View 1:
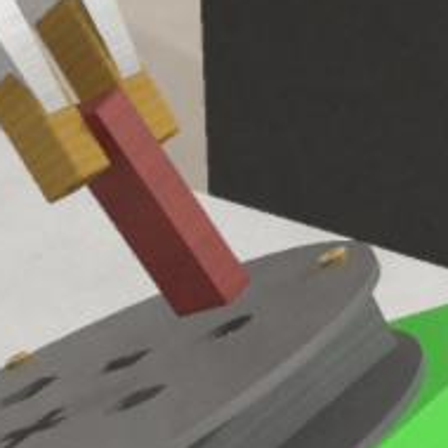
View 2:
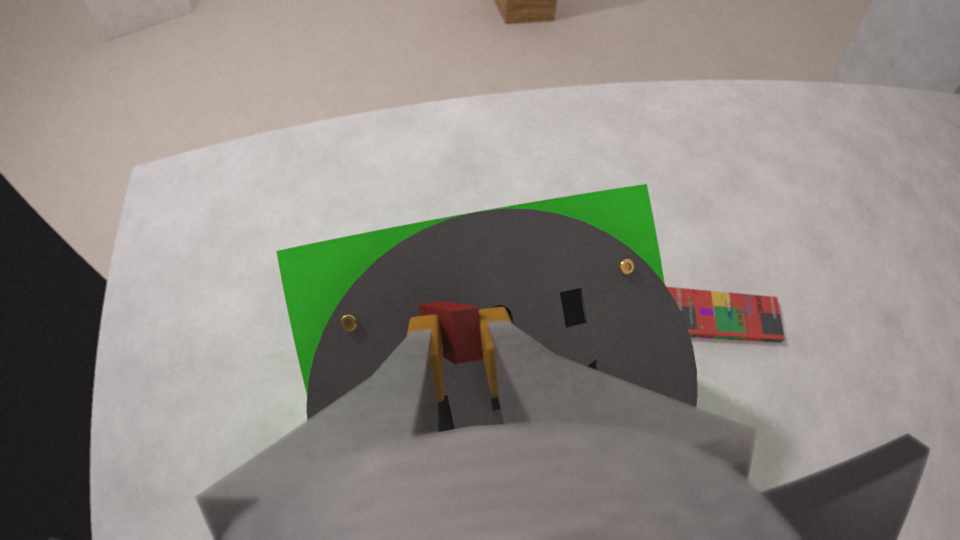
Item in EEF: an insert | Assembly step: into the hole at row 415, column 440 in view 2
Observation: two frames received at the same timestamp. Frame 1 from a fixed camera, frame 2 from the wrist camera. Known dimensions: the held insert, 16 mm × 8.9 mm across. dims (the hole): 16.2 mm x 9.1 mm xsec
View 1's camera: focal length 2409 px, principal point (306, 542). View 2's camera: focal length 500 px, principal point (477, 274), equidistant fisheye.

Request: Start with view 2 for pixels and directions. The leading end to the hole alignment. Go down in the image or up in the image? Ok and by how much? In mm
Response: Down, 39.5 mm
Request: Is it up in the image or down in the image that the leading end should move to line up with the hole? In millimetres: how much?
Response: Down, 39.5 mm
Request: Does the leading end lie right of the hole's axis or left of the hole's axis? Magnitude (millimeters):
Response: Left, 3.2 mm
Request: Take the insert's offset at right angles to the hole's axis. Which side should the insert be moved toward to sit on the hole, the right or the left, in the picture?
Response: right
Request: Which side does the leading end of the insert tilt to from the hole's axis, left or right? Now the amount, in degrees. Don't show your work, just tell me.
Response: Left, 9.9 deg
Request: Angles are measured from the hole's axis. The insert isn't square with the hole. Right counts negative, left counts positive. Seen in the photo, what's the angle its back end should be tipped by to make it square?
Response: 9.9°
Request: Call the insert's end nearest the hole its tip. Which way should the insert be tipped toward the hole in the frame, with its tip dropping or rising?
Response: rising
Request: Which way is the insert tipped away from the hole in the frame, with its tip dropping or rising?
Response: dropping
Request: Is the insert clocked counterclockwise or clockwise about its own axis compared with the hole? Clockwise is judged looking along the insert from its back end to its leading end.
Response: Clockwise
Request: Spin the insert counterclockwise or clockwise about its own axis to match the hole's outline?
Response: Counterclockwise
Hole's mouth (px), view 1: (119, 363)
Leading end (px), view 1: (215, 299)
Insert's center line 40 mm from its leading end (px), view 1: (106, 141)
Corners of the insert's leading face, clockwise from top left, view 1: (201, 294), (249, 281), (228, 304), (181, 317)
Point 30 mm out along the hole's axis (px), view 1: (55, 242)
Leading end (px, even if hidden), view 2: (432, 323)
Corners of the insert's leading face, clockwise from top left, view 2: (419, 305), (440, 302), (444, 341), (424, 344)
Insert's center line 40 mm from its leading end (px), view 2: (459, 332)
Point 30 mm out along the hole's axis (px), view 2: (445, 440)
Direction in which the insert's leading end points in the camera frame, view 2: [-0.29, 0.02, 0.96]
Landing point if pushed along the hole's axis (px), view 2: (431, 321)
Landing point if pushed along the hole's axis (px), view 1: (232, 333)
